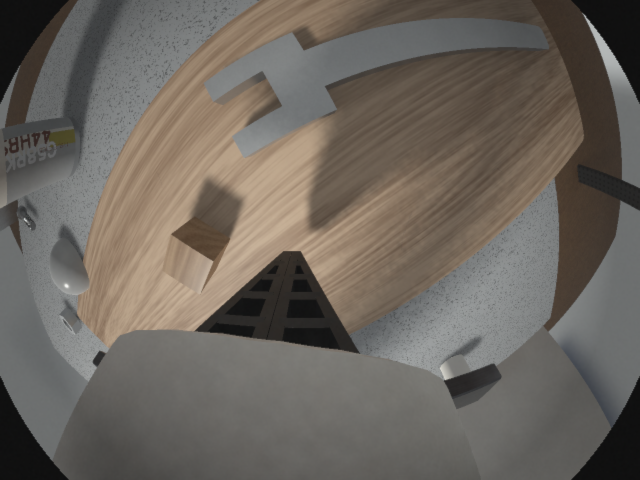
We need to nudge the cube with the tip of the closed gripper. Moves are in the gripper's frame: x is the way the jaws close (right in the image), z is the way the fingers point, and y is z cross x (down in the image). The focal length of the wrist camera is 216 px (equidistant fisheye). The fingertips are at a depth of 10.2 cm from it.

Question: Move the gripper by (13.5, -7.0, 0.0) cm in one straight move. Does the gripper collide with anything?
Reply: No.

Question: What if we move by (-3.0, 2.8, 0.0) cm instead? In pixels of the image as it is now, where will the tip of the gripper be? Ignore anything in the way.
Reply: (244, 308)

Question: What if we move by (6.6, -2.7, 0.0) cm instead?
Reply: (433, 214)

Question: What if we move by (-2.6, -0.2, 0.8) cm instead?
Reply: (245, 256)

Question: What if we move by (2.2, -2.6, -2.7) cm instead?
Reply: (351, 241)

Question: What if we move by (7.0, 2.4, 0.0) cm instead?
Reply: (418, 298)

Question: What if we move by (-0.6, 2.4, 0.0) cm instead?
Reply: (284, 305)
